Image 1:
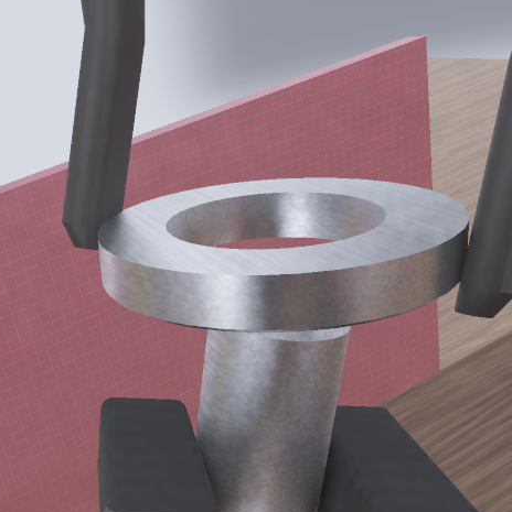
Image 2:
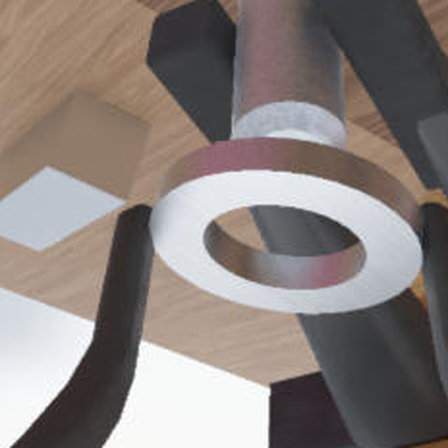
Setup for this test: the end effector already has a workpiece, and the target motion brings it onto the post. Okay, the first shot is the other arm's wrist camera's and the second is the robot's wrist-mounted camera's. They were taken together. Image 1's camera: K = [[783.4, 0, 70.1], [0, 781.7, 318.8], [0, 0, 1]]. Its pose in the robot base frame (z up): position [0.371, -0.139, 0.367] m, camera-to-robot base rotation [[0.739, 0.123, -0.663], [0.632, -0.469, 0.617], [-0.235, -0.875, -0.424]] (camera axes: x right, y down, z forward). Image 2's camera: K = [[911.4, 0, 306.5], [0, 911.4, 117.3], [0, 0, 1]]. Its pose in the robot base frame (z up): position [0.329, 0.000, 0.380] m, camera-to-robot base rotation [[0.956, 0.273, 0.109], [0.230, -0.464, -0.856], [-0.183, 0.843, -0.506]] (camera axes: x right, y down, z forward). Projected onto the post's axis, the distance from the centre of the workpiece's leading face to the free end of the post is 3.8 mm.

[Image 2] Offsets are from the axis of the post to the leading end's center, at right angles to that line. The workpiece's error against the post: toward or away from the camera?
Away
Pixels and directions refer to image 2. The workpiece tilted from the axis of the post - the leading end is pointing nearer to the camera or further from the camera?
nearer
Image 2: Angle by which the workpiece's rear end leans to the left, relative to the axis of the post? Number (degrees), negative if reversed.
7.6
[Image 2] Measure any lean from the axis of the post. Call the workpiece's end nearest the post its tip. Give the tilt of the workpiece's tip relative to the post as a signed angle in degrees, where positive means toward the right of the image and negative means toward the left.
+7.6°
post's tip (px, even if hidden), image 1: (281, 294)
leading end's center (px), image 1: (273, 266)
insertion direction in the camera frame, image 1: [-0.04, 0.94, 0.34]
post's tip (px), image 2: (289, 156)
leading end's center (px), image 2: (289, 216)
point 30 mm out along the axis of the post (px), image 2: (291, 435)
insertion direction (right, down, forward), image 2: [-0.02, -0.73, 0.69]
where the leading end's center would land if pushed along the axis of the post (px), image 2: (289, 187)
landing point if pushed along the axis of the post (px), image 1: (267, 310)
